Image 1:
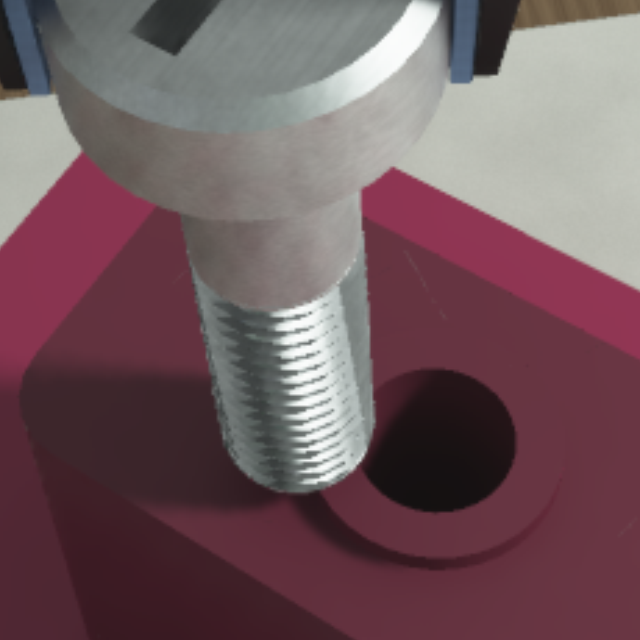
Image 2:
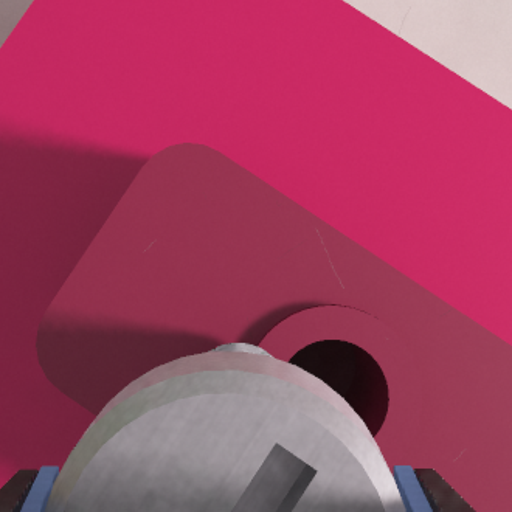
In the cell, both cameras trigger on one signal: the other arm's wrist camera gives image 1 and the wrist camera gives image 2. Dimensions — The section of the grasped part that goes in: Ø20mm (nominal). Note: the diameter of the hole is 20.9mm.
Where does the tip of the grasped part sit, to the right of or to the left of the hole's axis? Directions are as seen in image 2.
left
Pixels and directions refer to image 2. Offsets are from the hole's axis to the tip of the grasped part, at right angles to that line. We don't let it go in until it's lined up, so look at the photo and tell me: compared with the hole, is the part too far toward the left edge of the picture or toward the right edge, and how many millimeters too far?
Toward the left edge, 17.6 mm
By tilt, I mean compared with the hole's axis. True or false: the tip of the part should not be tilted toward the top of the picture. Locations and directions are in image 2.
True
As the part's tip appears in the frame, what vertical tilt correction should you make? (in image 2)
Tip tilted down
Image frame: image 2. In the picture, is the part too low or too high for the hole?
It's too high in the picture.
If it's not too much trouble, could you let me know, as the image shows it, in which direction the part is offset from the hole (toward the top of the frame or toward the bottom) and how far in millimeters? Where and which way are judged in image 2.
Toward the top of the frame, 0.6 mm
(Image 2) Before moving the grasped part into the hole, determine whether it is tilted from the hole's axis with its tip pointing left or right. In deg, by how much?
1° right
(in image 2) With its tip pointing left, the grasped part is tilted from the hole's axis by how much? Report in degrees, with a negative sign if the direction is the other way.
-1
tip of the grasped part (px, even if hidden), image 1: (298, 426)
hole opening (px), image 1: (434, 439)
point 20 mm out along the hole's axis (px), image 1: (438, 363)
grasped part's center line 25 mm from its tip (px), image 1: (286, 336)
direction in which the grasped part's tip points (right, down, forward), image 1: [0.11, 0.54, 0.84]
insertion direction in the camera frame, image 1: [0.09, 0.57, 0.82]
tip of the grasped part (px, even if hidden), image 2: (237, 395)
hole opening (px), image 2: (332, 397)
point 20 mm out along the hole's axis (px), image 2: (343, 412)
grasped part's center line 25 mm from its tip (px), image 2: (235, 422)
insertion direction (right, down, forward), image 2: [0.00, 0.14, 0.99]
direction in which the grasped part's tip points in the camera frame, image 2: [0.02, 0.10, 0.99]
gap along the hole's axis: 2.7 mm
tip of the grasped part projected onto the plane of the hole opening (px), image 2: (237, 393)
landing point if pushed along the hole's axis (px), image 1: (298, 436)
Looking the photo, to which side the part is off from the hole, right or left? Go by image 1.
Left
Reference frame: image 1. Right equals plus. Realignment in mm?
17.6 mm
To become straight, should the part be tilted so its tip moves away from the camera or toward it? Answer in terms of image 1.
It should be tilted so its tip moves toward the camera.
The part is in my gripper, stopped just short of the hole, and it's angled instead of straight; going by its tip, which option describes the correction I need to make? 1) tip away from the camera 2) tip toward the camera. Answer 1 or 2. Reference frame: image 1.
2
